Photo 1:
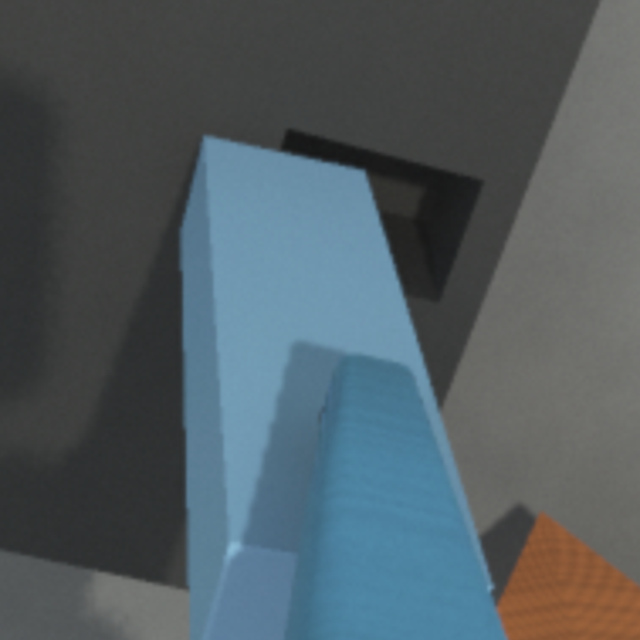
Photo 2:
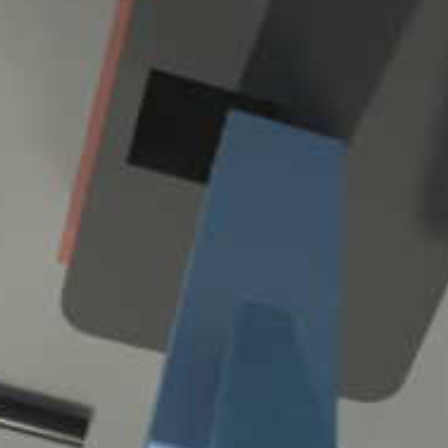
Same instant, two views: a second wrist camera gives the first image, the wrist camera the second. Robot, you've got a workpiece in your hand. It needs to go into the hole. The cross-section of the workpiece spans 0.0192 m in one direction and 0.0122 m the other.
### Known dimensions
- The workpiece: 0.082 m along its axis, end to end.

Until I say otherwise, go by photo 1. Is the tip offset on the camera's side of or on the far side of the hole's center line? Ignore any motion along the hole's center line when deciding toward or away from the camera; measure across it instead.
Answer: Camera's side

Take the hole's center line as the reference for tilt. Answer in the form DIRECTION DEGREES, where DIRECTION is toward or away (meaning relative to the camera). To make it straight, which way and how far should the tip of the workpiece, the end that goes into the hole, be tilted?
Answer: toward 3

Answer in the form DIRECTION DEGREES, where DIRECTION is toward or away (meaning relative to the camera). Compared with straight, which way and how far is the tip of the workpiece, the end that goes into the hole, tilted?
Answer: away 3

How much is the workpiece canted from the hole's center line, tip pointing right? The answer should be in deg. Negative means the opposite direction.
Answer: -5

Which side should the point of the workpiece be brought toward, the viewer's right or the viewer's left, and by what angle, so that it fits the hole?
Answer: The viewer's right, 5°
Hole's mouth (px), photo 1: (365, 218)
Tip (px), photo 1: (272, 200)
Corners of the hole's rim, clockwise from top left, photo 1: (286, 127), (484, 180), (438, 303), (249, 255)
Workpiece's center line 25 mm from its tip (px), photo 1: (286, 291)
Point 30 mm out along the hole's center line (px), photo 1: (373, 346)
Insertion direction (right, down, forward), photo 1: [-0.01, -0.52, 0.86]
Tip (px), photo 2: (276, 156)
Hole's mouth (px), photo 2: (209, 136)
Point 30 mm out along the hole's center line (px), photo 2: (203, 217)
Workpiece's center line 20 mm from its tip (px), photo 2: (268, 215)
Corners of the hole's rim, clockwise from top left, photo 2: (150, 67), (295, 108), (264, 201), (125, 163)
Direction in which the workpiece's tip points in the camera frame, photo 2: [0.09, -0.55, 0.83]
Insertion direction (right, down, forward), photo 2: [0.01, -0.51, 0.86]
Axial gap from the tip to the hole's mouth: 1.2 mm
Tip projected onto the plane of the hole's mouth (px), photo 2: (276, 154)
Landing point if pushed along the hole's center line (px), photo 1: (272, 195)
